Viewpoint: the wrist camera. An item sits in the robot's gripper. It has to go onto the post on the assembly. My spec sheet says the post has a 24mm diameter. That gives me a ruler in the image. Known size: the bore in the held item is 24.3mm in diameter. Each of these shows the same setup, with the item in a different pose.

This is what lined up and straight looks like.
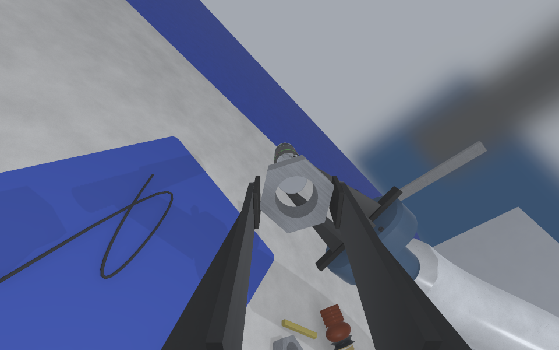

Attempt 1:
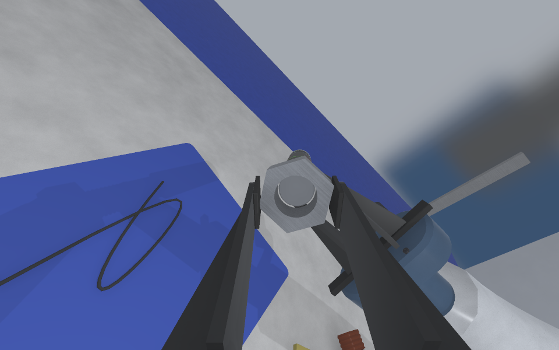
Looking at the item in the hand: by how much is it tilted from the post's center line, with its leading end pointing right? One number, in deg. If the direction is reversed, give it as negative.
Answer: 0.0
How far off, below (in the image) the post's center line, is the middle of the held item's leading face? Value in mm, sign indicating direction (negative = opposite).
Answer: 0.1
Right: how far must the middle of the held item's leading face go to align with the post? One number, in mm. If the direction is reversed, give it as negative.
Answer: 0.0
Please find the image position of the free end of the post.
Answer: [296, 189]
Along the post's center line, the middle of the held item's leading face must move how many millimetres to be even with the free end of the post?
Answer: Hard to tell from nearly end-on: probably 0 to 4 mm. A look from the side would help.

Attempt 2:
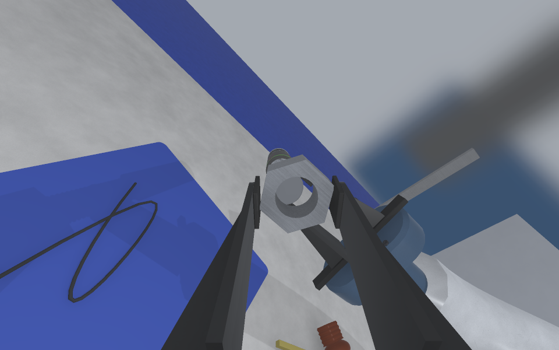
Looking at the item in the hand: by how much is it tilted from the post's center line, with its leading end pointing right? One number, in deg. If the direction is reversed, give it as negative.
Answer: 1.0
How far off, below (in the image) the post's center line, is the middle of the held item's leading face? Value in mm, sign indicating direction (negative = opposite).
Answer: -0.5
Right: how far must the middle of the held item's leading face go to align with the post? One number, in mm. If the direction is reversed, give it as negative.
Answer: -5.4
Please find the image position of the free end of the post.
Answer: [285, 187]
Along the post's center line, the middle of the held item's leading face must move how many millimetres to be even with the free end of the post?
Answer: Hard to tell from nearly end-on: probably 0 to 7 mm. A look from the side would help.

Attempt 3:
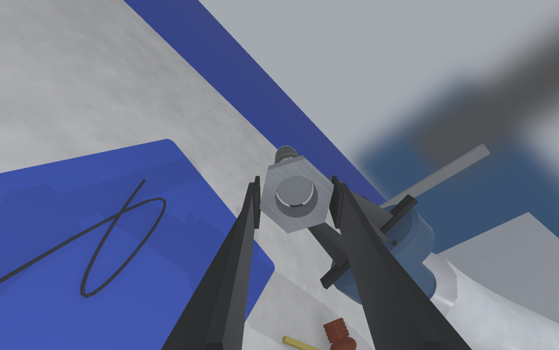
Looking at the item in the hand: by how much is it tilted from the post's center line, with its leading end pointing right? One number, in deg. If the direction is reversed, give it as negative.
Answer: 0.3
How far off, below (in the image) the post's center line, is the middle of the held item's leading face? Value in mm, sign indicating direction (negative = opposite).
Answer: -0.1
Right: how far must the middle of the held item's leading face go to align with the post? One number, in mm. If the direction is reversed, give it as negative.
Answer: 0.0
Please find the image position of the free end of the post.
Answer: [294, 188]
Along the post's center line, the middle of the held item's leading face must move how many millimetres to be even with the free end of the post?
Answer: Hard to tell from nearly end-on: probably 0 to 6 mm. A look from the side would help.

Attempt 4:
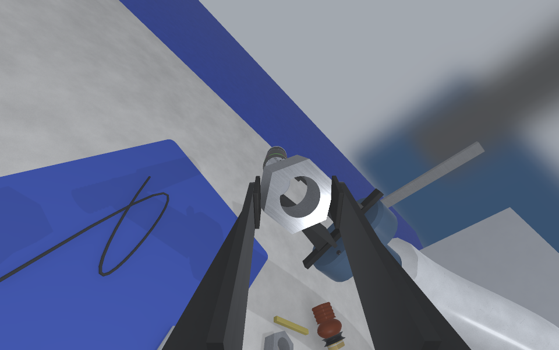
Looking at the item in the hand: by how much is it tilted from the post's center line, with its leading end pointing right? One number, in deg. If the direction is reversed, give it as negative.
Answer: -15.4
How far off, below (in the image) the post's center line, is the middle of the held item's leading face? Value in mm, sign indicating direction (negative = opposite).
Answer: -5.9
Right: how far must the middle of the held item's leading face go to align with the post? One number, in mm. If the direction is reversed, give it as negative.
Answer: -9.1
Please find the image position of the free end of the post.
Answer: [275, 182]
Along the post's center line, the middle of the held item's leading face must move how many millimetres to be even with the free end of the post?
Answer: Hard to tell from nearly end-on: probably 26 to 48 mm. A look from the side would help.

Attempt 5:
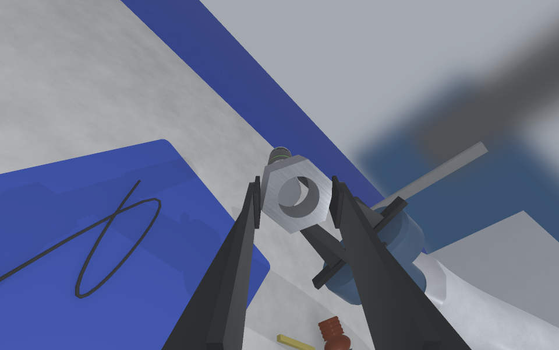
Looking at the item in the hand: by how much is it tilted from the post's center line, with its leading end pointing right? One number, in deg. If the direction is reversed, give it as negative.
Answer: -11.0
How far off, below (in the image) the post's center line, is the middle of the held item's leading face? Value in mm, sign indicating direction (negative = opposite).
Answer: -3.5
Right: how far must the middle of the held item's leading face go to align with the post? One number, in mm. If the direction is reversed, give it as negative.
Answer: -4.3
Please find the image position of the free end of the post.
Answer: [283, 192]
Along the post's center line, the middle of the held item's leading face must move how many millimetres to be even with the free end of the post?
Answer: Hard to tell from nearly end-on: probably 0 to 8 mm. A look from the side would help.
